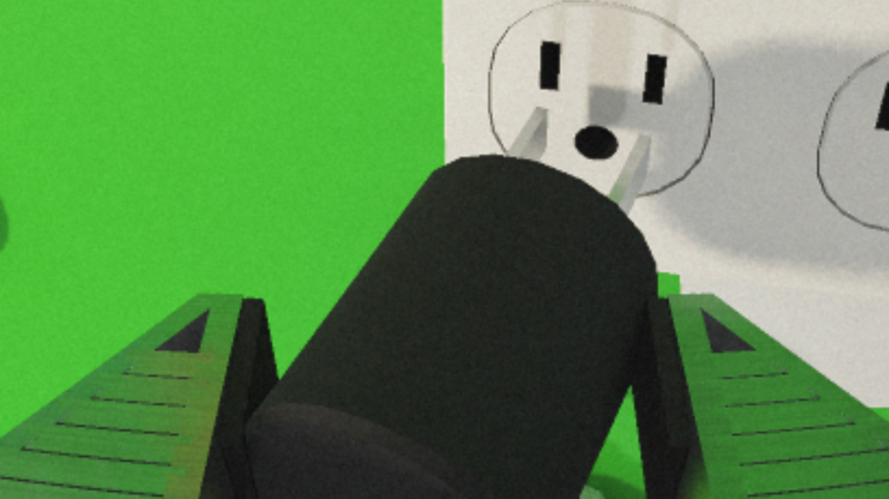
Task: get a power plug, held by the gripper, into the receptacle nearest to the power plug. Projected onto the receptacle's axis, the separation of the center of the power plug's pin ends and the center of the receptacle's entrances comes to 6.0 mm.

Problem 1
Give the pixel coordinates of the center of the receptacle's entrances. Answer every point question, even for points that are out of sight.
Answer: (599, 106)
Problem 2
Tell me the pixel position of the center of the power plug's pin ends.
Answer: (589, 171)
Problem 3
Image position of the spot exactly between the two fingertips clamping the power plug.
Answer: (455, 344)
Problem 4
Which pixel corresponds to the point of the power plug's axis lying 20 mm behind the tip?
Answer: (527, 285)
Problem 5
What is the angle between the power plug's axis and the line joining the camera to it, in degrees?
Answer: 45
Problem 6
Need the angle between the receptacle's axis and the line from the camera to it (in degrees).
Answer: 38
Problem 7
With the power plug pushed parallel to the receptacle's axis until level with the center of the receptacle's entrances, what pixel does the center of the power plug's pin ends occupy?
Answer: (596, 140)
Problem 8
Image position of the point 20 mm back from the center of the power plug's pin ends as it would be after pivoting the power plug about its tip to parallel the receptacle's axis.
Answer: (561, 290)
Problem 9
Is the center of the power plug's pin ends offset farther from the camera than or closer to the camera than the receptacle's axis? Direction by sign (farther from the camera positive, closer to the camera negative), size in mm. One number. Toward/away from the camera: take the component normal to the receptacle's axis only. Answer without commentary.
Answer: 5
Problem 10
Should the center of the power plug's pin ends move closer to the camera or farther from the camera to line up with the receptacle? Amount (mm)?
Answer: 5 mm closer
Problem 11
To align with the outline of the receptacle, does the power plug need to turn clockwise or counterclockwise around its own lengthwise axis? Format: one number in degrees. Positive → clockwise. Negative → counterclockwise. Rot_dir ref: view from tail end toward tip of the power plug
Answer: -1
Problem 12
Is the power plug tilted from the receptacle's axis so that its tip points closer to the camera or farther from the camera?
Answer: closer
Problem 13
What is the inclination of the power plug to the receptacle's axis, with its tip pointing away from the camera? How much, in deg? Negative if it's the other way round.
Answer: -2
